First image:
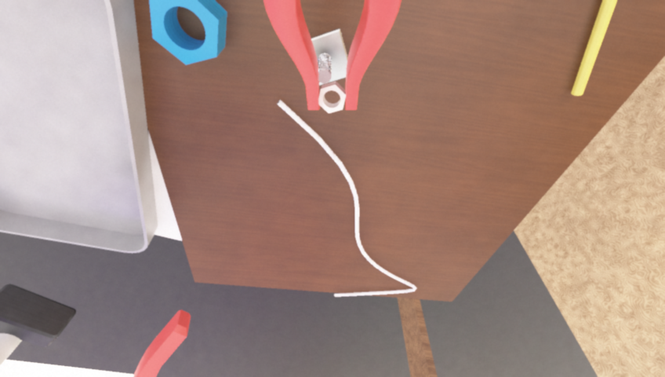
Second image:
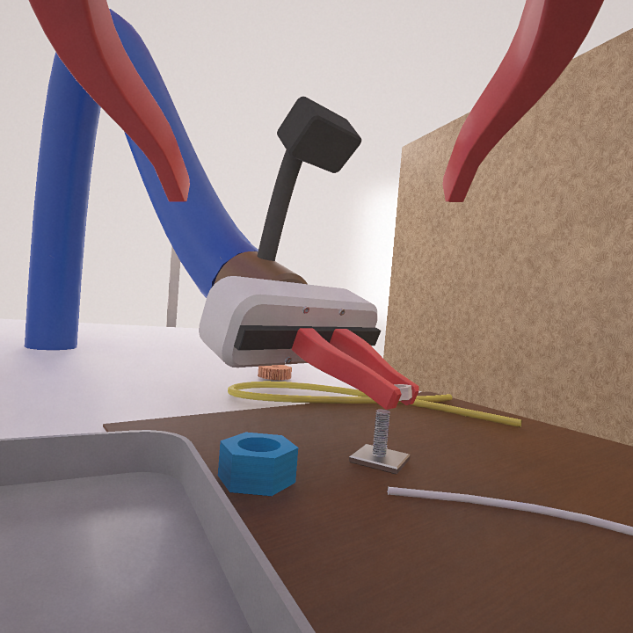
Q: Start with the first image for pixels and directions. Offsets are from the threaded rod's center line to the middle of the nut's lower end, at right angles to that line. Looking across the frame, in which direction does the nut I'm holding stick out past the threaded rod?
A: To the right.
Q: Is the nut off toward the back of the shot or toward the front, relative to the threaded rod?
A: Toward the back
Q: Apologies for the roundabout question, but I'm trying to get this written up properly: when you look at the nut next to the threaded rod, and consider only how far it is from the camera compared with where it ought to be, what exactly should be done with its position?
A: Move it closer to the camera
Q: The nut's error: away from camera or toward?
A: Away from the camera.
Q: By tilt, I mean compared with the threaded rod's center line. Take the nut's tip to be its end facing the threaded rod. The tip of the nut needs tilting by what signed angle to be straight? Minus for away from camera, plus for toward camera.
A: +8°
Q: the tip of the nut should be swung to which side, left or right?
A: left
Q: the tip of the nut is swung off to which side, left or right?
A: right
